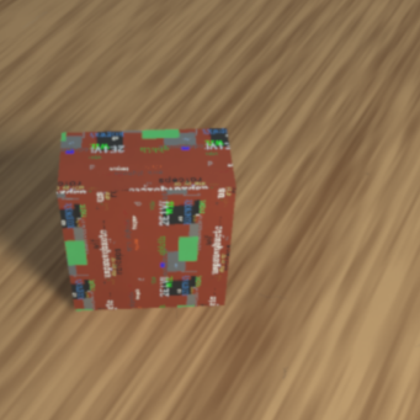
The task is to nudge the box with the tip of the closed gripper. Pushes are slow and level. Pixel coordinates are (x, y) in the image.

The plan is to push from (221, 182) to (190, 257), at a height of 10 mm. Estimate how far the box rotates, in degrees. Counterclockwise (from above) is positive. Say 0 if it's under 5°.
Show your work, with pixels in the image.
In the image, it goes mostly down.
The center of mass is at (147, 223). Projected to the push's height, it's at (148, 265).
The push's line passes right of the center of mass.
Pushing down, right of the center of mass, turns it clockwise.
Answer: -31
